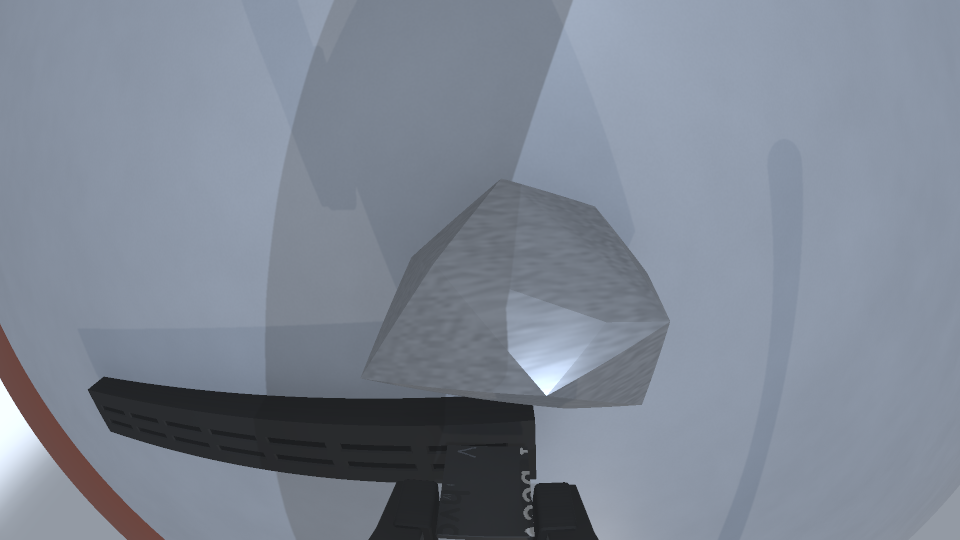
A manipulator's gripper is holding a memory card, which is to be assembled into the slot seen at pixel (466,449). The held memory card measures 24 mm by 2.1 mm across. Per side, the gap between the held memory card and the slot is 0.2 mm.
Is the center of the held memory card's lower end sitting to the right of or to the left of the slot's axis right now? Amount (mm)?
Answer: right, 6.2 mm

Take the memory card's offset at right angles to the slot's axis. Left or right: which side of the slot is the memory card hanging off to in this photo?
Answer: right

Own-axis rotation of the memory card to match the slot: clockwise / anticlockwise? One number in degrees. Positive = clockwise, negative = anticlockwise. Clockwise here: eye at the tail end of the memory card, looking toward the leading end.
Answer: -6

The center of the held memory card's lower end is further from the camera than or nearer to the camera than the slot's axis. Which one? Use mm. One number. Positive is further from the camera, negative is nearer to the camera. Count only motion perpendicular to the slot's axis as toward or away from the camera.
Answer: -3.2

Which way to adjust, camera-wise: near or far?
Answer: Far.
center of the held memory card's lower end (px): (487, 448)
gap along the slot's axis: 2.3 mm
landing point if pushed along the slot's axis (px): (487, 443)
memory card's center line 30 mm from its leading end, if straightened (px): (485, 529)
